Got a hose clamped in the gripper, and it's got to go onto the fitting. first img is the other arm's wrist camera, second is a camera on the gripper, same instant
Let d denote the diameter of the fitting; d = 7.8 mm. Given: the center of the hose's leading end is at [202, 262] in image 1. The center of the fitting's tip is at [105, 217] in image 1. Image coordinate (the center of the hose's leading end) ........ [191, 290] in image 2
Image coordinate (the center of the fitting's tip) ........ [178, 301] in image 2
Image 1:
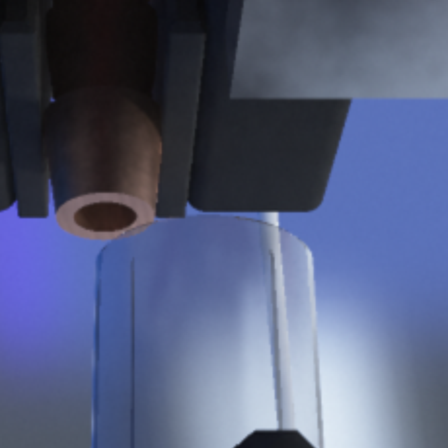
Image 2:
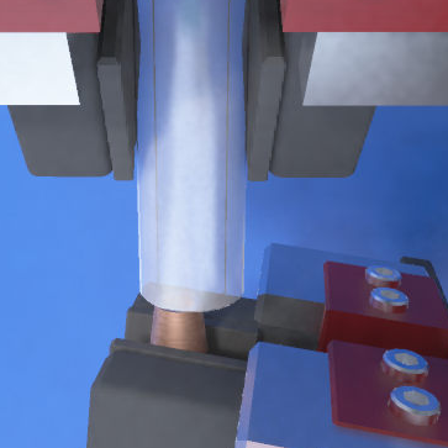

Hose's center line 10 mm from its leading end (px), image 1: [206, 428]
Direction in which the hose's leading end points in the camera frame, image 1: [0.02, -0.92, 0.39]
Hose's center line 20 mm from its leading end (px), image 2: [191, 127]
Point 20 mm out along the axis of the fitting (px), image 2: [177, 154]
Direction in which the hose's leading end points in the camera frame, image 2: [0.01, 0.95, 0.32]
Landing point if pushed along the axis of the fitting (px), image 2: [191, 323]
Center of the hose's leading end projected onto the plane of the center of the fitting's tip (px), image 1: [198, 195]
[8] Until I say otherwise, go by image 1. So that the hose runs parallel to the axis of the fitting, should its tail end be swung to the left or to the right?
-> Right
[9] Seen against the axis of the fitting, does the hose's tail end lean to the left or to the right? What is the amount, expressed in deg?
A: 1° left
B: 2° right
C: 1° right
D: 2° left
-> D
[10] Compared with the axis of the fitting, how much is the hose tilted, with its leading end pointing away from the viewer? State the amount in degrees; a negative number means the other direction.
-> 0
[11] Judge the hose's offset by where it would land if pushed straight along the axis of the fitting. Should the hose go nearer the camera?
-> No
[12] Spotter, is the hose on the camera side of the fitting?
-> Yes
